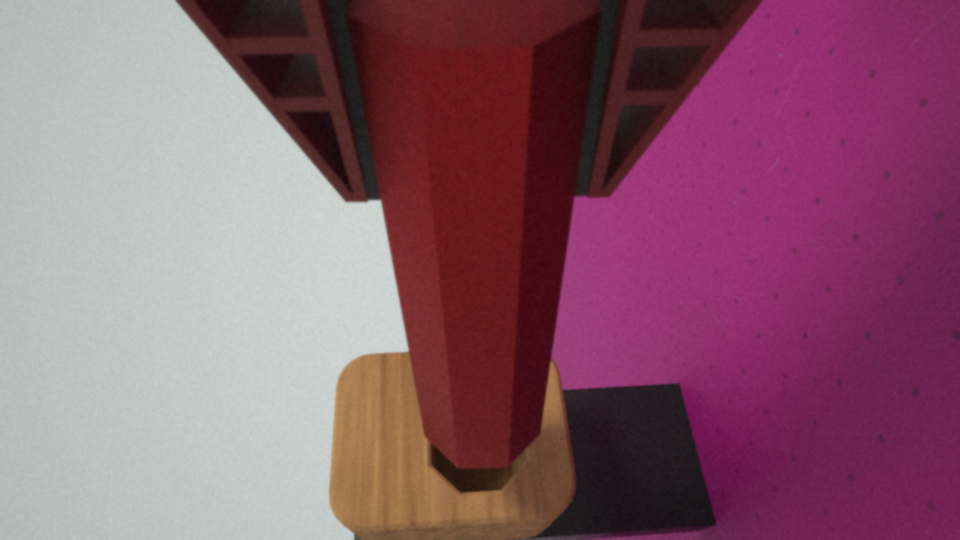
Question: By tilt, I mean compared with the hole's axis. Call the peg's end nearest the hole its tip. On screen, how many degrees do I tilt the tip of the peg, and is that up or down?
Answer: 11°, up

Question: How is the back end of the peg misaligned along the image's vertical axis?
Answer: Tilted up

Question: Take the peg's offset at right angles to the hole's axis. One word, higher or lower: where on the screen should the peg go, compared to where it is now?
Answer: higher

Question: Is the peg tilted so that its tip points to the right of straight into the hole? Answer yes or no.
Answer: yes

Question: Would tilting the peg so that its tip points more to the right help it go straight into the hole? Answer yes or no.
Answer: no

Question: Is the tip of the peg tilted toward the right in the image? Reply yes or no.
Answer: yes
